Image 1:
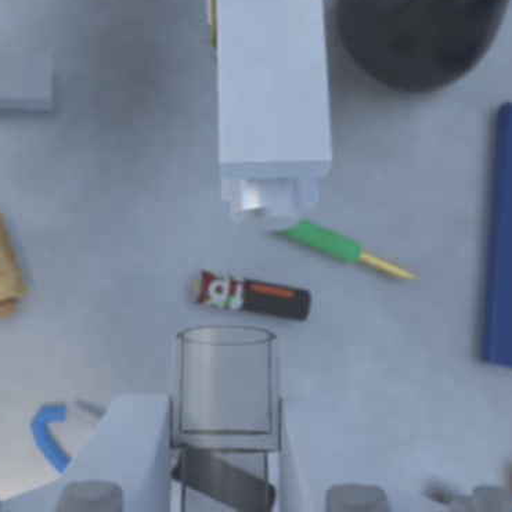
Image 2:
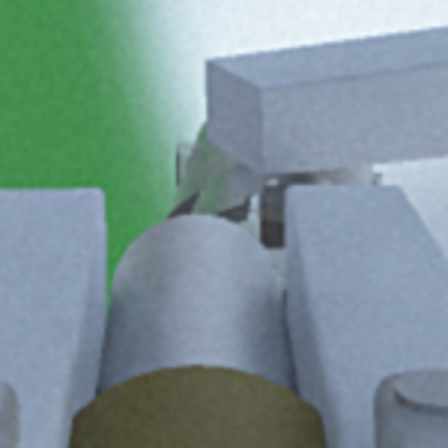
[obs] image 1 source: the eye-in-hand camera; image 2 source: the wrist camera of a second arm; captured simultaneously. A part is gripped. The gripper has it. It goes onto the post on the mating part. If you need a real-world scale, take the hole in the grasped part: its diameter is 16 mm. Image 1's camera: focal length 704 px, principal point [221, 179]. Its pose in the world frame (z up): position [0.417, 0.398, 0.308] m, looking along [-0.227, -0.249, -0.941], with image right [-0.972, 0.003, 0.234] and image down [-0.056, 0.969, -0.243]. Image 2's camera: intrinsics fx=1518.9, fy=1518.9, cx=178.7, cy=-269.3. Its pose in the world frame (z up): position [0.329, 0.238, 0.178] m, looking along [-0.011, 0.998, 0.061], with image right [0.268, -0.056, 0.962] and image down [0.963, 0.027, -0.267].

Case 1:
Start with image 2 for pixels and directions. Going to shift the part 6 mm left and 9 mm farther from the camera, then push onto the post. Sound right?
No. That move goes the wrong way. Tilt the part's tail end 5° left, pivoting on its leading end. Shift the part 6 mm left and 9 mm closer to the camera. Then slide it straight on.
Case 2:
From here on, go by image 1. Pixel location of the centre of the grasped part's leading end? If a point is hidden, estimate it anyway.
[226, 336]
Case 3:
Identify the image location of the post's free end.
[267, 224]
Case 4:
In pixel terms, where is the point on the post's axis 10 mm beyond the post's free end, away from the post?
[269, 273]
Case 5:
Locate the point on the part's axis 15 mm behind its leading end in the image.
[225, 422]
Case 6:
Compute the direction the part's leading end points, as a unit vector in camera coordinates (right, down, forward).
[0.01, -0.92, 0.39]
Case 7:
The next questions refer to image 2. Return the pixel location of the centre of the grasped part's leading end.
[263, 299]
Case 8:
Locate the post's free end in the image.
[196, 294]
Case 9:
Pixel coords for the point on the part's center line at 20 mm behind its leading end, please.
[270, 240]
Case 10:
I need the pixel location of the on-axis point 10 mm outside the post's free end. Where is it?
[196, 255]
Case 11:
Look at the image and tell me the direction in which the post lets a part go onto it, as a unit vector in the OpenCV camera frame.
[-0.01, -0.01, -1.00]
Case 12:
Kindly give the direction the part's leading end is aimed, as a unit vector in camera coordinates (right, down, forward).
[-0.10, -0.04, -0.99]
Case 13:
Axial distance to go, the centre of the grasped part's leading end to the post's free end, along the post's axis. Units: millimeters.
23 mm
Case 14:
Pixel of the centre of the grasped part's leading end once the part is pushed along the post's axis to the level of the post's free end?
[275, 394]
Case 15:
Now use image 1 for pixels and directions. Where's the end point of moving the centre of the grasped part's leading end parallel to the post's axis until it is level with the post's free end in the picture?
[223, 216]
